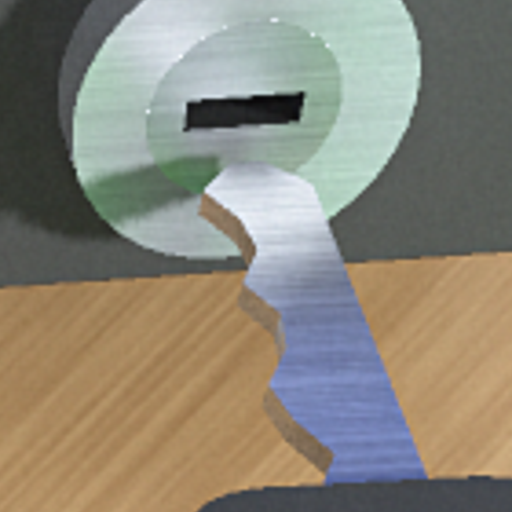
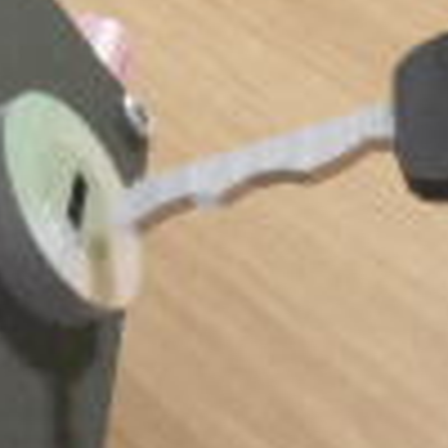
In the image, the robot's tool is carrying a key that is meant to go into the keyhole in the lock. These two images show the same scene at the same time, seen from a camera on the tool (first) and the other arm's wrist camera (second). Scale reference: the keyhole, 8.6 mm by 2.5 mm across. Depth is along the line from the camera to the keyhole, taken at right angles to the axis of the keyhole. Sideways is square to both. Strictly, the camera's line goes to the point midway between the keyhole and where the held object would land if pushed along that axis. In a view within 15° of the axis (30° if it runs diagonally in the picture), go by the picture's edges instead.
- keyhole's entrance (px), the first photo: (243, 111)
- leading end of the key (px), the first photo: (244, 173)
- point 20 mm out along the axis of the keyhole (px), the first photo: (315, 258)
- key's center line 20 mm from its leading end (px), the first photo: (312, 360)
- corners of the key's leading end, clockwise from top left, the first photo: (230, 162), (263, 161), (257, 183), (224, 185)
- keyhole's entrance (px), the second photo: (77, 200)
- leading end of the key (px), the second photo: (114, 216)
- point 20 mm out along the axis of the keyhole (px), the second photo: (234, 127)
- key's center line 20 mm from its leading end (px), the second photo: (283, 164)
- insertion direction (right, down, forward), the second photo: [-0.86, 0.33, 0.38]
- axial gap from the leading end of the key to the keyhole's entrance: 2.2 mm
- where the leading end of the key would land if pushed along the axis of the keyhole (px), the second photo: (97, 224)
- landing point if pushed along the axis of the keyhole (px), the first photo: (237, 158)

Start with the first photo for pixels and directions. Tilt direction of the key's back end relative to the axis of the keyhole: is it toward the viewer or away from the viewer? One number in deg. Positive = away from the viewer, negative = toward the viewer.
8

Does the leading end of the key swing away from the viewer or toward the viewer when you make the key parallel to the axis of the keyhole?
away

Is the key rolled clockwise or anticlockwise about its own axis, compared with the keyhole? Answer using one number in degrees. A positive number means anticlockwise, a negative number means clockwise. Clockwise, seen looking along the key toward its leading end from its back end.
-2

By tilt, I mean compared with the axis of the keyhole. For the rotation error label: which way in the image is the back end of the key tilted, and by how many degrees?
Left, 3°

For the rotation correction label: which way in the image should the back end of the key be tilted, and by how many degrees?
Right, 3°

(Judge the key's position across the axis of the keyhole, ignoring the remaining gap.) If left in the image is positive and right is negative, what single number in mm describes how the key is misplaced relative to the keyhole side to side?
+1.8 mm

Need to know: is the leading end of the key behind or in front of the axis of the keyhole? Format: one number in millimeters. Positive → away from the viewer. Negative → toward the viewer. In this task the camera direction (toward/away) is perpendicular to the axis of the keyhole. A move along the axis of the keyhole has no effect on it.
3.5

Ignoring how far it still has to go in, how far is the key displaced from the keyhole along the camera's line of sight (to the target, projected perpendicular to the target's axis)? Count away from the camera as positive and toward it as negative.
+3.5 mm

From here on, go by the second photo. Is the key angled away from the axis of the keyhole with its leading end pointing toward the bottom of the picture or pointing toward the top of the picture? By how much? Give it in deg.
7° up

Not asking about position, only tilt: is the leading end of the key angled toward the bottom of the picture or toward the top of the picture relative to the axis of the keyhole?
up
